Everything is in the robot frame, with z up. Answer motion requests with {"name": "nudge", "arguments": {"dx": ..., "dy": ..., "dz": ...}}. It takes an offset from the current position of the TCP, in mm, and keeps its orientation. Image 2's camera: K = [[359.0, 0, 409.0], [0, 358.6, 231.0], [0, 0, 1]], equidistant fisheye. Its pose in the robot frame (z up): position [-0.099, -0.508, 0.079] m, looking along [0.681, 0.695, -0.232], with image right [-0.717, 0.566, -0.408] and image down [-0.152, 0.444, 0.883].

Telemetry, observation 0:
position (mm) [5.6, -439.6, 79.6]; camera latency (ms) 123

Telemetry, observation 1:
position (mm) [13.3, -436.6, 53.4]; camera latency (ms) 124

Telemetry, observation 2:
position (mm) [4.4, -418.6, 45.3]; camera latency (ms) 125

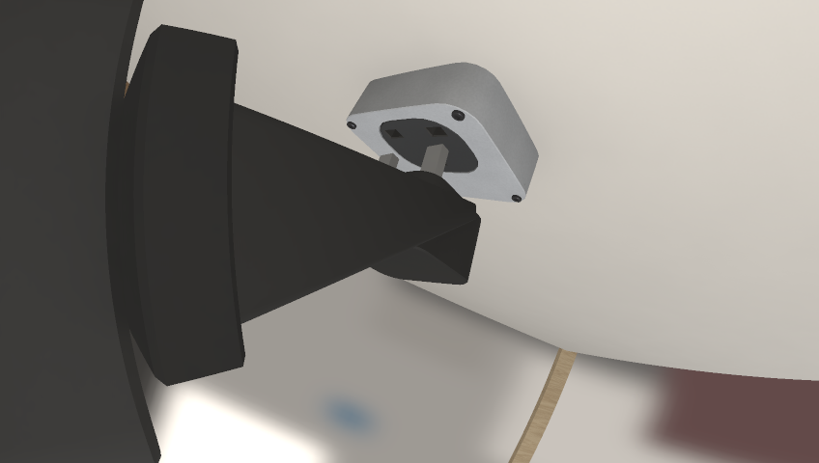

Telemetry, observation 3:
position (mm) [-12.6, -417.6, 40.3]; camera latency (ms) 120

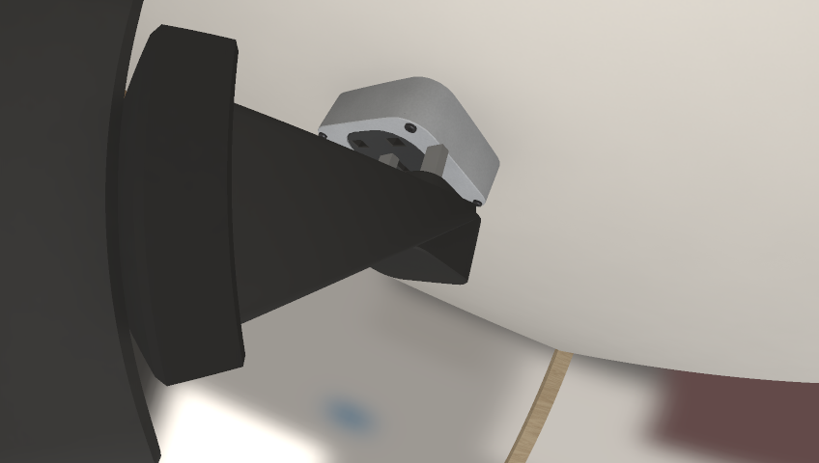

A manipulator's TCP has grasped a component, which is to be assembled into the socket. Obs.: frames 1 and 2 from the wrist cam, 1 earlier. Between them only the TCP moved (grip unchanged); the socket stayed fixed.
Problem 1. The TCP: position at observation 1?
[13.3, -436.6, 53.4]
